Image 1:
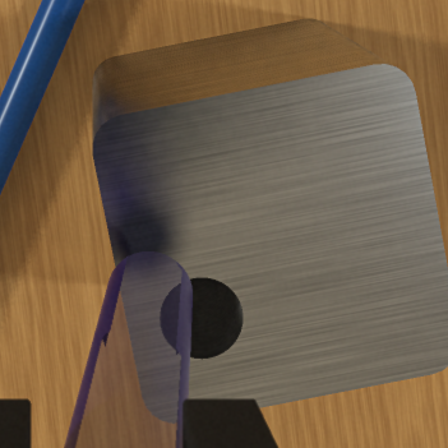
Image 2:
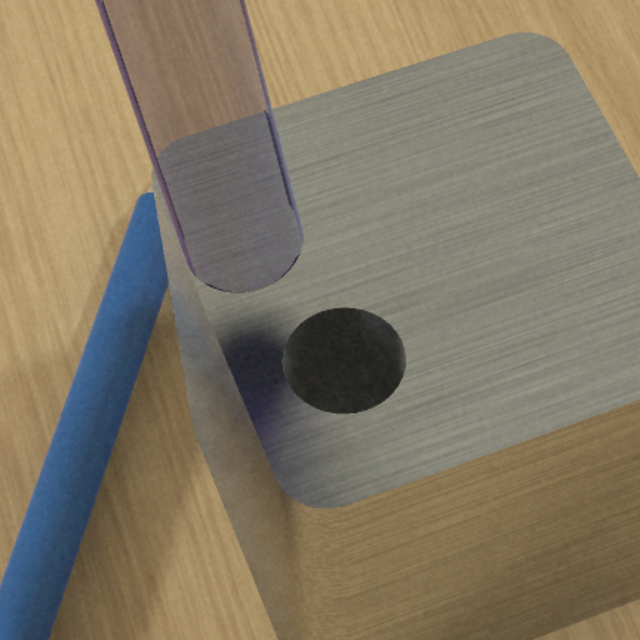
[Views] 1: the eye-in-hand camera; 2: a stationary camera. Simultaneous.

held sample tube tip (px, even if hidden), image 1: (150, 291)
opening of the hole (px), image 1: (201, 318)
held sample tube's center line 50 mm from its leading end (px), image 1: (127, 440)
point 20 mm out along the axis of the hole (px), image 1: (214, 368)
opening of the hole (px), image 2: (344, 359)
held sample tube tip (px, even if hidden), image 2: (244, 246)
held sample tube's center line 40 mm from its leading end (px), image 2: (178, 26)
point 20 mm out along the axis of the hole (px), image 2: (341, 268)
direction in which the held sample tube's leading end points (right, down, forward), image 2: [0.11, 0.52, 0.85]
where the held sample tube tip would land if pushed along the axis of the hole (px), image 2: (251, 304)
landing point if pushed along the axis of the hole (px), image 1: (146, 264)
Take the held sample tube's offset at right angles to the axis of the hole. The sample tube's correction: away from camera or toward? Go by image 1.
Away from the camera.
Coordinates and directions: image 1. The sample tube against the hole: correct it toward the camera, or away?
away
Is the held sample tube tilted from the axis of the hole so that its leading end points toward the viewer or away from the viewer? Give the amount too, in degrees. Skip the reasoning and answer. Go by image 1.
away, 2°
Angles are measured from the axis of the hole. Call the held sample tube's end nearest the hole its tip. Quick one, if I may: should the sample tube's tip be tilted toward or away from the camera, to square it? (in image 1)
Toward
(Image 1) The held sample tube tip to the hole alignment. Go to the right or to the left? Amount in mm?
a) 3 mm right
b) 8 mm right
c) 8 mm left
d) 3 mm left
b
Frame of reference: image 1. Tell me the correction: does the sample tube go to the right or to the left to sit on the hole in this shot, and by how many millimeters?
To the right, 8 millimeters
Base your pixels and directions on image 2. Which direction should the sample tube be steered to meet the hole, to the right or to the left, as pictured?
It should be steered to the right.
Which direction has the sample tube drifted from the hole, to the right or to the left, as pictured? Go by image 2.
It has drifted to the left.
